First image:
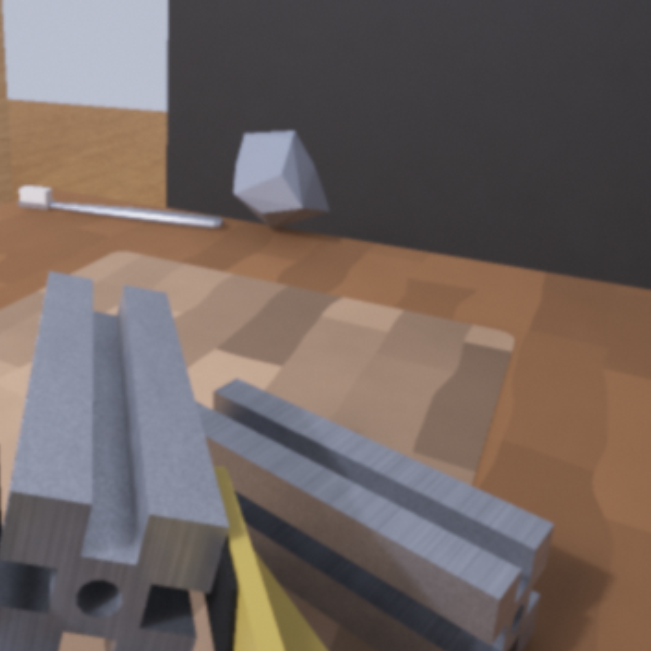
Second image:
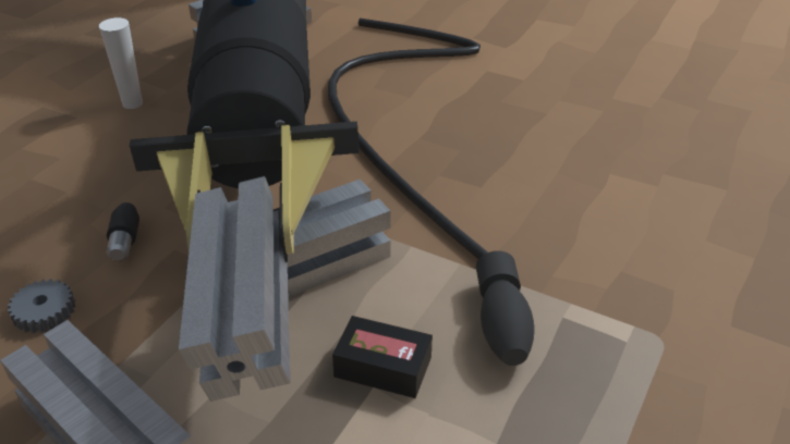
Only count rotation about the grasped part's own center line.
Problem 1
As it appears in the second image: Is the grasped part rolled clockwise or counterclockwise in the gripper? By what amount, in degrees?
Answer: 11° counterclockwise

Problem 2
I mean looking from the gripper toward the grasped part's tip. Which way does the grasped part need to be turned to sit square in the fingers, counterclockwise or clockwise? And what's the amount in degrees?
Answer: 11° counterclockwise

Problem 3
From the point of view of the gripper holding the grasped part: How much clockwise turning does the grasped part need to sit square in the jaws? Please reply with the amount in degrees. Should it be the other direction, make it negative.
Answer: -11

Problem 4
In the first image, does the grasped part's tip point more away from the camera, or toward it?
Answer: Away

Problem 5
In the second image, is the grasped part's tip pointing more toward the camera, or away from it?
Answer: Toward

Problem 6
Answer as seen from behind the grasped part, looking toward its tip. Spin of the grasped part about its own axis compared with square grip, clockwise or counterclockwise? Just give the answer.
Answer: Clockwise
